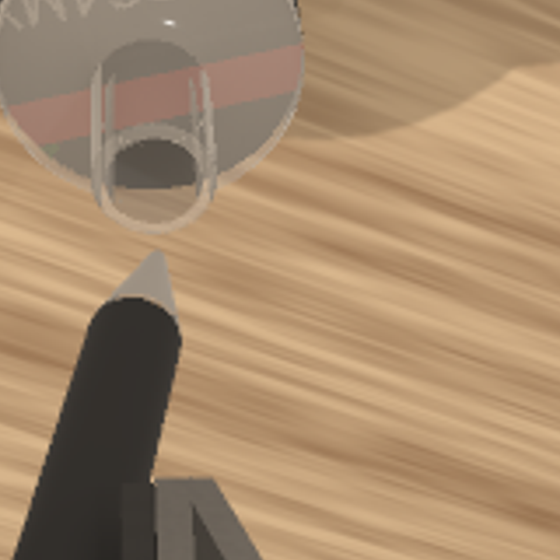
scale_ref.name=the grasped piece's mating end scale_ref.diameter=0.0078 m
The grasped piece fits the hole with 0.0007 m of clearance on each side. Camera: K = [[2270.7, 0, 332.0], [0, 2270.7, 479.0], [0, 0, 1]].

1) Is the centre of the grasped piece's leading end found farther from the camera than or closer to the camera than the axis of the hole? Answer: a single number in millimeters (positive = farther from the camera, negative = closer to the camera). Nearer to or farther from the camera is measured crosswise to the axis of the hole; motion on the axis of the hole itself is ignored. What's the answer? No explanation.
1.4

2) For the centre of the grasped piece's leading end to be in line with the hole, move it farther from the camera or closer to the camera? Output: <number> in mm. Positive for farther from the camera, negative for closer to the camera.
-1.4

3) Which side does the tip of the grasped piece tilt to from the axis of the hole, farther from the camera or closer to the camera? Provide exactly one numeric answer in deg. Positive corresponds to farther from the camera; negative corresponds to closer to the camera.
9

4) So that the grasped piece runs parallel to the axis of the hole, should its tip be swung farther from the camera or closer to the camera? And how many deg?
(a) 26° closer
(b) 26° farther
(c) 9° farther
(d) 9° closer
d

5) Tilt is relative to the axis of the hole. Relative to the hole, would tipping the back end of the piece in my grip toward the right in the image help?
Yes

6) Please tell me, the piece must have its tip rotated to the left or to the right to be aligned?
To the left.

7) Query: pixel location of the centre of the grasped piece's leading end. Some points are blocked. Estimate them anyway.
(157, 258)

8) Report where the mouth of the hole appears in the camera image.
(153, 181)

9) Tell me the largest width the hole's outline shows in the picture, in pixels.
97 px

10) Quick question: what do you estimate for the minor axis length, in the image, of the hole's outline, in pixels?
84 px

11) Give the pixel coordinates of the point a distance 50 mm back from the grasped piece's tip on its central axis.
(80, 530)

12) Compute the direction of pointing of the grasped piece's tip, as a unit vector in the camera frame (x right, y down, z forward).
[0.04, -0.48, 0.88]

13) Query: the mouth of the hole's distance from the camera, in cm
21.7 cm

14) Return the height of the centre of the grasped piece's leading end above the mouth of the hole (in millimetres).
11.5 mm
